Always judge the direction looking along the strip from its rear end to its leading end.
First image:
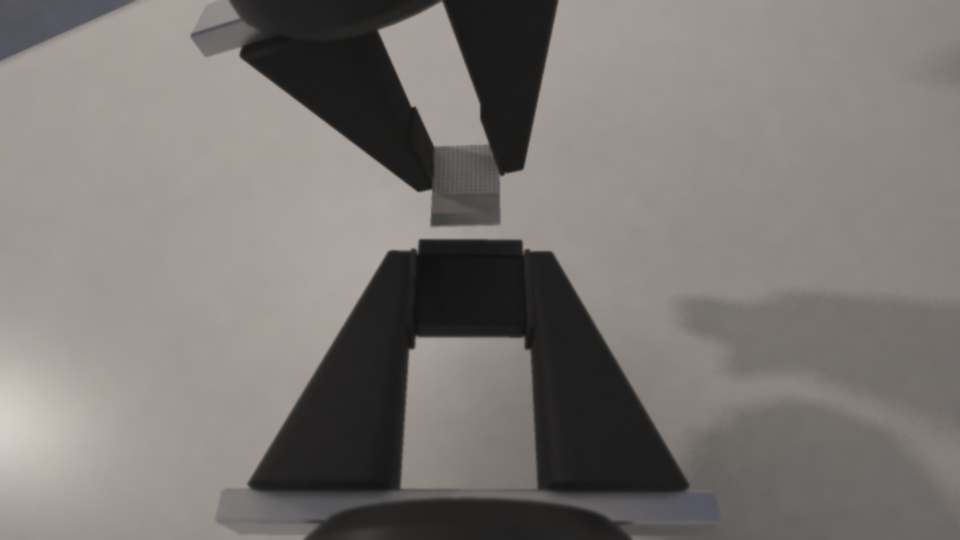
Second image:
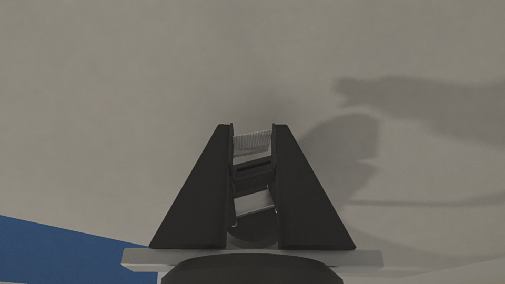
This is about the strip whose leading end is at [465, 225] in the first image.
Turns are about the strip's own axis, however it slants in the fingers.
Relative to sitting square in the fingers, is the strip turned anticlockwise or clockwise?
anticlockwise
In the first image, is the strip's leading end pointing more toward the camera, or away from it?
toward
